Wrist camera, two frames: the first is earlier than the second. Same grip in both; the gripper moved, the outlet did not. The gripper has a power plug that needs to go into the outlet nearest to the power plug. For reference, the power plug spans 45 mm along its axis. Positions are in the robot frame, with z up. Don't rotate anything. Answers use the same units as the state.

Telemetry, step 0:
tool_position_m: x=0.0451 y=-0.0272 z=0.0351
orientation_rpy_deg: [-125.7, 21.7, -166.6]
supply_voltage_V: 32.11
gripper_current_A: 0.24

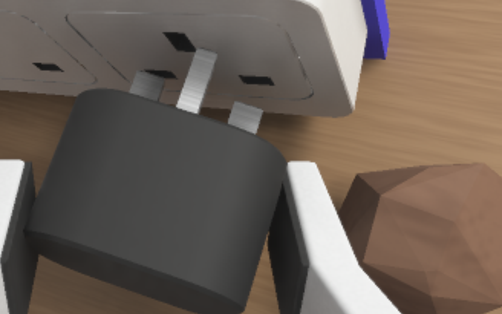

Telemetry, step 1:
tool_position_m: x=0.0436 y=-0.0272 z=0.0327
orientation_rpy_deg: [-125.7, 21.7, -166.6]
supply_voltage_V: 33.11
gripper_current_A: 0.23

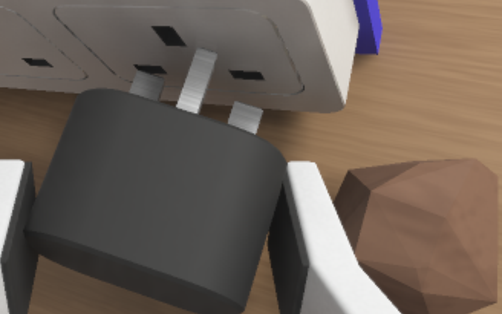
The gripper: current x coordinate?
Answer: 0.0436 m
